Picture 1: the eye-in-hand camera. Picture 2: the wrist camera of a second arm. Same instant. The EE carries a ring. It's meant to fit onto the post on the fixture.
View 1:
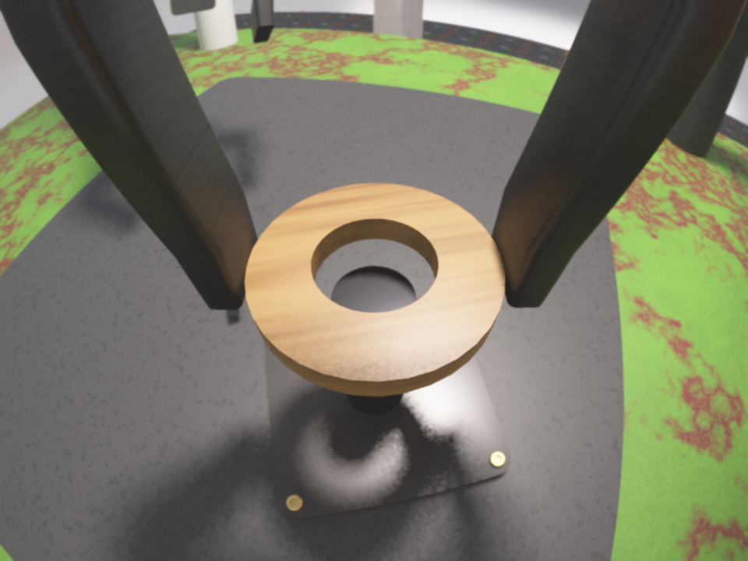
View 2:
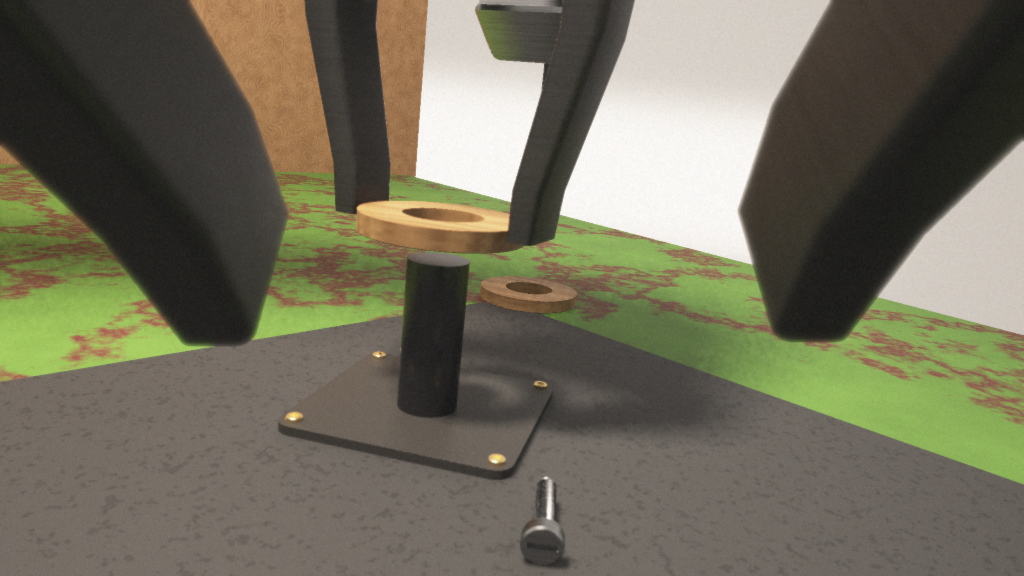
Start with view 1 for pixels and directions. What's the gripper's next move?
It's lined up and straight, so guide it straight on.
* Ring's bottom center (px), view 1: [374, 281]
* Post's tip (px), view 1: [373, 297]
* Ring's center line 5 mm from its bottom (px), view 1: [374, 266]
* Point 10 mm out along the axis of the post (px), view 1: [373, 271]
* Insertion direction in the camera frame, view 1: [0.01, 0.64, 0.76]
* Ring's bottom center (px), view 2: [441, 235]
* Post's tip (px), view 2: [438, 259]
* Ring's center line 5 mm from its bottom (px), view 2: [443, 220]
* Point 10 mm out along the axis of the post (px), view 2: [441, 230]
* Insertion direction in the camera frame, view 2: [-0.10, 0.97, 0.24]
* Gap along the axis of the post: 8.3 mm
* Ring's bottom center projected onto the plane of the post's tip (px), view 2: [439, 258]
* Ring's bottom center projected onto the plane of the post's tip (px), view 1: [375, 302]
